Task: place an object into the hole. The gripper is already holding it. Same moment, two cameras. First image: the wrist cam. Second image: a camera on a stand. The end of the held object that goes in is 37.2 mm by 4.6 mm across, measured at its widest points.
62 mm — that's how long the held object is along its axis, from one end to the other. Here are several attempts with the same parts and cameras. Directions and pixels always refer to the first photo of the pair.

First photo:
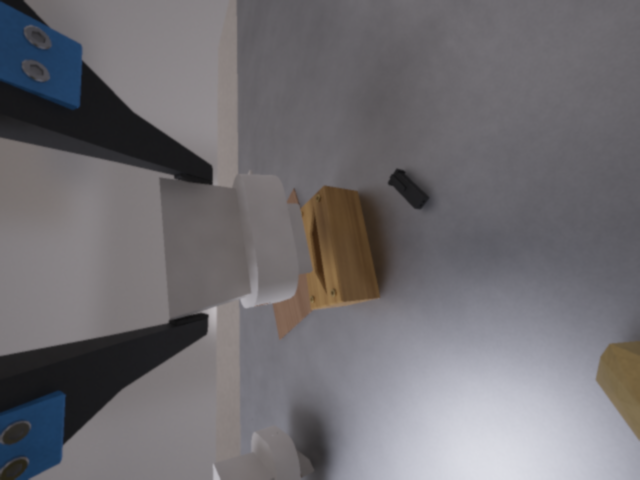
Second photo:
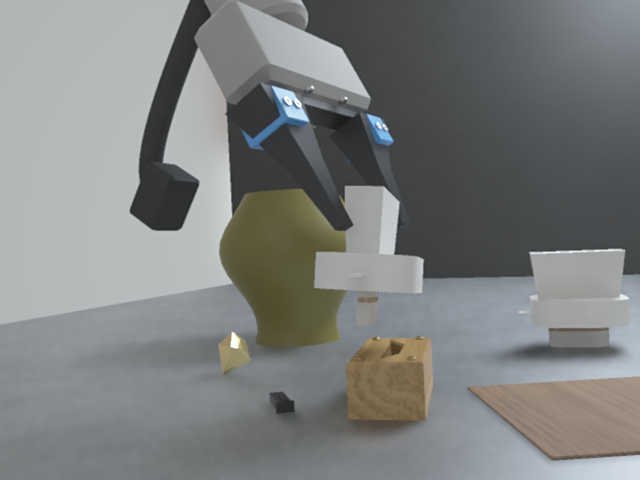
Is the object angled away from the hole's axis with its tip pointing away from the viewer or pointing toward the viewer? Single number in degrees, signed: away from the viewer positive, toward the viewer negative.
-3
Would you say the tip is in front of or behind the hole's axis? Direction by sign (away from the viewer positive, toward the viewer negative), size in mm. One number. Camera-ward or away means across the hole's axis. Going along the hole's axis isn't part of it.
-9.4
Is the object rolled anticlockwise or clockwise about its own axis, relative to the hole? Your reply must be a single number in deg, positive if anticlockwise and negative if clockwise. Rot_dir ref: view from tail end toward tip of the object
-2
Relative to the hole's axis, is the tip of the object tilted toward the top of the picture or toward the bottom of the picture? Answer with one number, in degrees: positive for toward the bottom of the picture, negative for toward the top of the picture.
-6
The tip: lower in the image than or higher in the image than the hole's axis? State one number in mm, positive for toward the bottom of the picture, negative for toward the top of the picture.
-6.4

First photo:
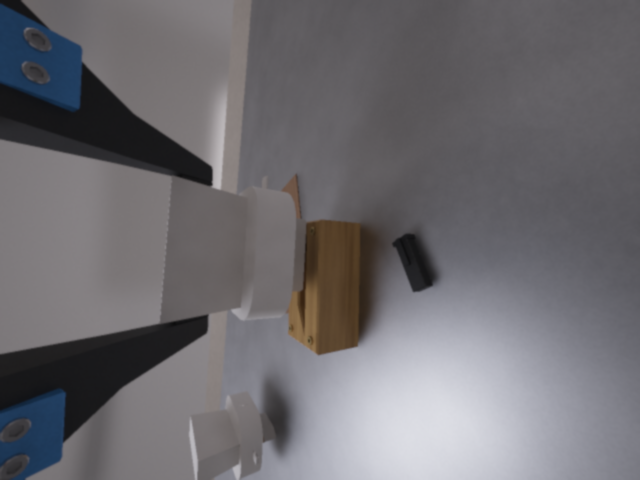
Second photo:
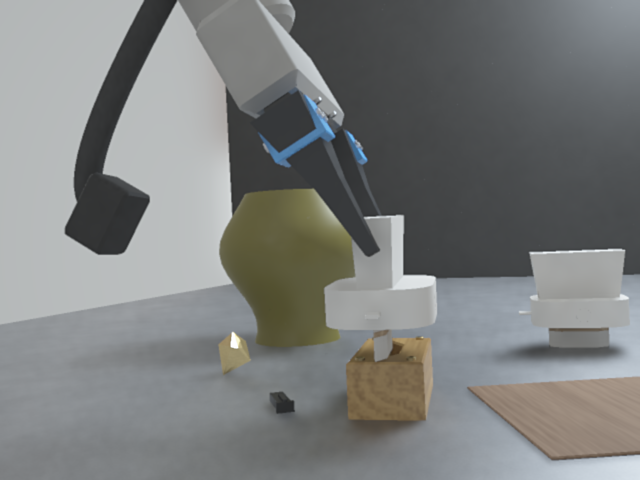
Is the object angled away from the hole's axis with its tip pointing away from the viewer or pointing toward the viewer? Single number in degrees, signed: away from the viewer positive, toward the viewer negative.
0
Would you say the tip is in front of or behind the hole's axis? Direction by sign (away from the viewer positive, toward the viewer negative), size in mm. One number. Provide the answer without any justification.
-3.2
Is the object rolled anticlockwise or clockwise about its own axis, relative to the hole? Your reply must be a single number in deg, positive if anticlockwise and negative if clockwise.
0
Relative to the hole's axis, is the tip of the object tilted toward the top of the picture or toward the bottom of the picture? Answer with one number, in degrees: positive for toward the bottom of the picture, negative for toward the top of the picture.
2
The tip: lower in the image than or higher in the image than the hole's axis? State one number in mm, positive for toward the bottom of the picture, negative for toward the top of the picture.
-15.0

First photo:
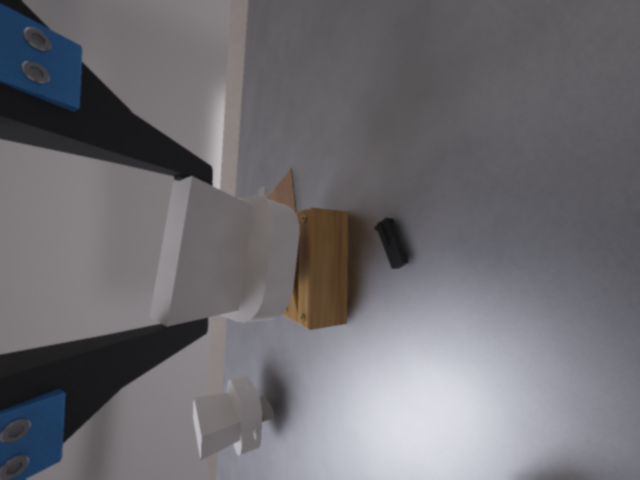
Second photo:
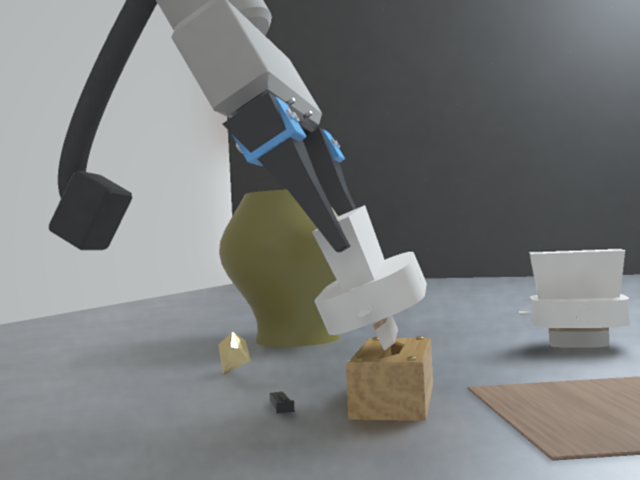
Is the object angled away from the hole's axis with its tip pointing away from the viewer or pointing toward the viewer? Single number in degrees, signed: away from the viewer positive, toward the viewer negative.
20
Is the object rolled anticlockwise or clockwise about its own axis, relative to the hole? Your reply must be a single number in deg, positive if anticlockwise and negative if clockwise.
0
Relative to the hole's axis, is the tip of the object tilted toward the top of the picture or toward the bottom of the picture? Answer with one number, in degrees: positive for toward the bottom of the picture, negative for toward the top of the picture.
5
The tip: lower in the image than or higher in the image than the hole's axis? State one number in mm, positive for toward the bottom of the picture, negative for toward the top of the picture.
-2.7

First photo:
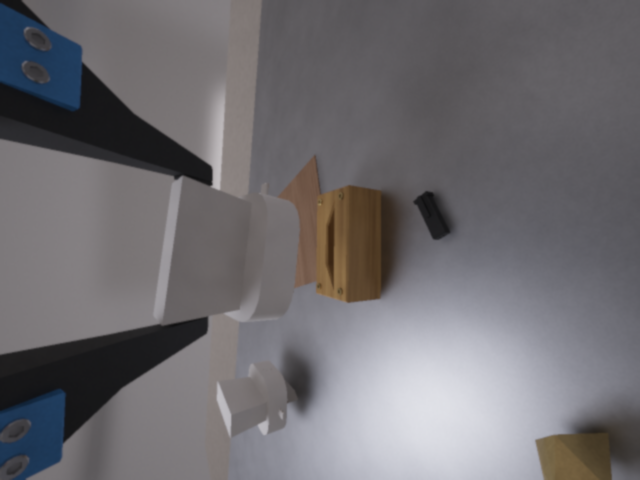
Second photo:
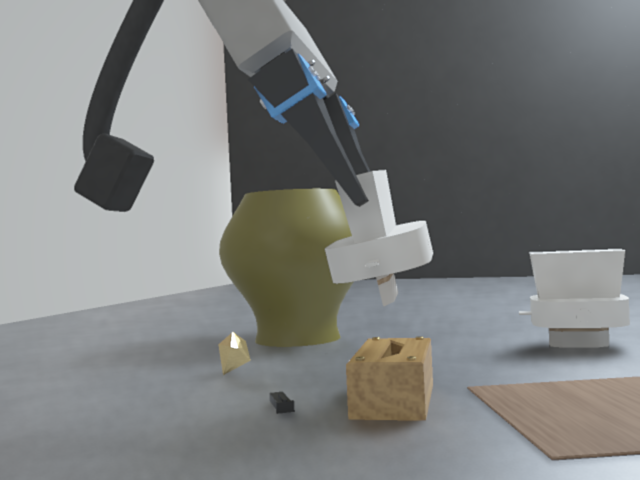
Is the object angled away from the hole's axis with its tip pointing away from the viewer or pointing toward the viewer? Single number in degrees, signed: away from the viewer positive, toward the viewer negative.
10
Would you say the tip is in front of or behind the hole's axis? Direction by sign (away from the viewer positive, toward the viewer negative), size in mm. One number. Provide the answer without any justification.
-0.3
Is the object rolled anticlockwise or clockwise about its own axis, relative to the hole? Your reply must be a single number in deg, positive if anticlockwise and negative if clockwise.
0
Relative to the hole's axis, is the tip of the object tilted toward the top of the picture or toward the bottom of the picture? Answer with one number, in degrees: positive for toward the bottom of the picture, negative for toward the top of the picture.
5
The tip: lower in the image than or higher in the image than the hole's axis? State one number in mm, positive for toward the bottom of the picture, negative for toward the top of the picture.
9.0

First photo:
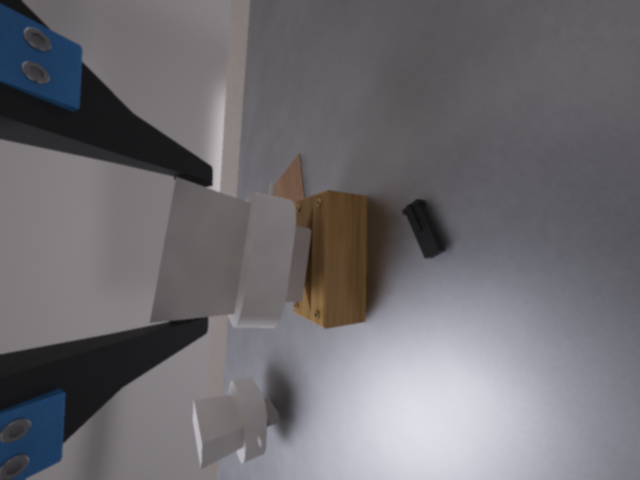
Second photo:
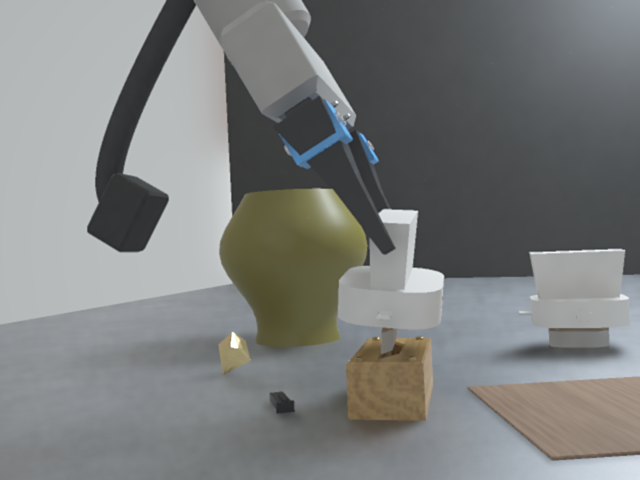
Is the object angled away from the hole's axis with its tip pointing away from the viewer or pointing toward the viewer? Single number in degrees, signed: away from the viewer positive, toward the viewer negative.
-5
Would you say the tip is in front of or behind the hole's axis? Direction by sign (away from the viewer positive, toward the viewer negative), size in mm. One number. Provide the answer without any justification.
-1.5
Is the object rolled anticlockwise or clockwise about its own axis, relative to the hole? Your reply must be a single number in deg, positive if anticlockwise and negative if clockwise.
0
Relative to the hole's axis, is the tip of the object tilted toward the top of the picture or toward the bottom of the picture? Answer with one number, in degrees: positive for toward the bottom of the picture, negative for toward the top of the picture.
7
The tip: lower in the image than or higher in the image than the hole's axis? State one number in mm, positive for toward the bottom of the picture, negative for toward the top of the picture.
3.5

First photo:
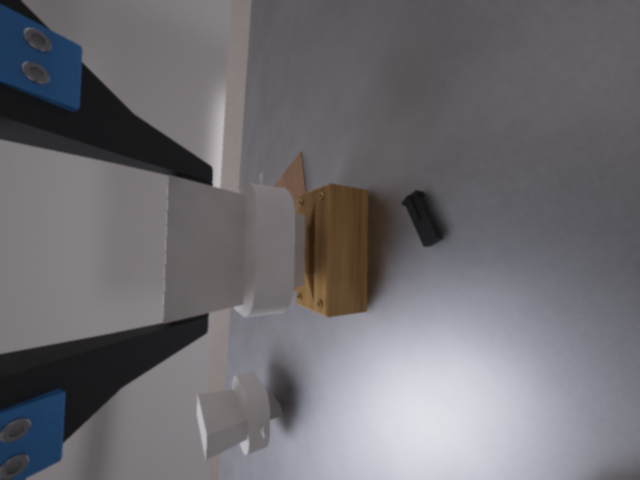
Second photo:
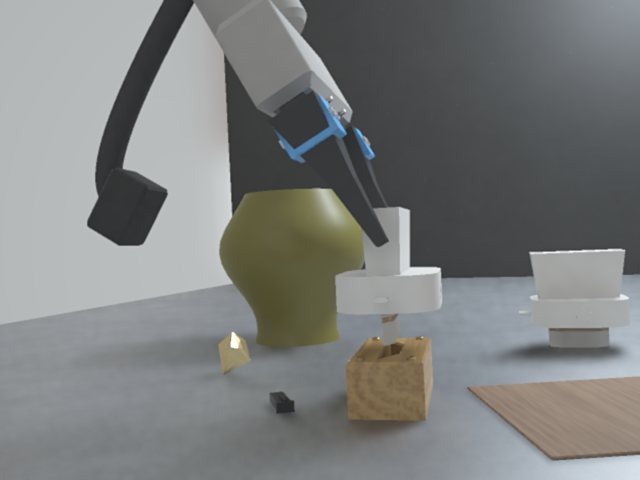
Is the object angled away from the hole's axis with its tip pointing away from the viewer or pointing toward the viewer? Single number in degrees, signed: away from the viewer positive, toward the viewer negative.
0
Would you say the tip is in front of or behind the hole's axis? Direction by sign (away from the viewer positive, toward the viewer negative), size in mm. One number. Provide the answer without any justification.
0.0
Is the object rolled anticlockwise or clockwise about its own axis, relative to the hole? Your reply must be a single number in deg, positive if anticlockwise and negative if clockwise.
0
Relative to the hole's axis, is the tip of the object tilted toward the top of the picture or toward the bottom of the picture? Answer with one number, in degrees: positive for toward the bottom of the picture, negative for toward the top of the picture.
0
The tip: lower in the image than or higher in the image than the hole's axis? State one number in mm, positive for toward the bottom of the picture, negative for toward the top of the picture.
0.0
